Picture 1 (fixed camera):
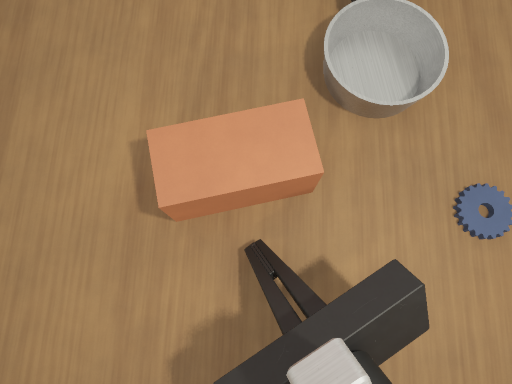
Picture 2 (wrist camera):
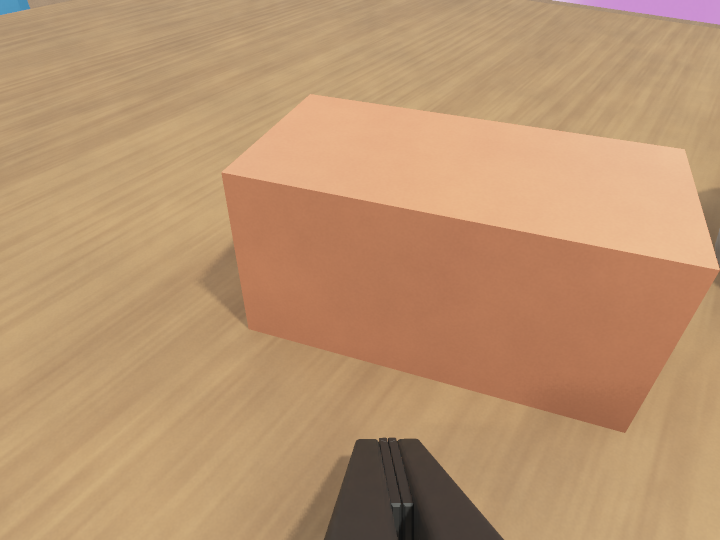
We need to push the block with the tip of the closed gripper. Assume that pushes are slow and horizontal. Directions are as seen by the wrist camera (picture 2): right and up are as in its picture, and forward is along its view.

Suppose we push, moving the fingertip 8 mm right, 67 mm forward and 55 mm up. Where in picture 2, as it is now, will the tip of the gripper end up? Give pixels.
(398, 253)

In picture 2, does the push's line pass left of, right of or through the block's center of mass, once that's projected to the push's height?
Left of it

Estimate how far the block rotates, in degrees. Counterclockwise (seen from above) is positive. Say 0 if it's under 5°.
-32

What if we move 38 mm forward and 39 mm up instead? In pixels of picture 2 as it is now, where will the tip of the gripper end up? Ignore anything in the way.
(381, 299)

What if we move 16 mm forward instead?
(384, 435)

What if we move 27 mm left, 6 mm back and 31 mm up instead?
(281, 340)
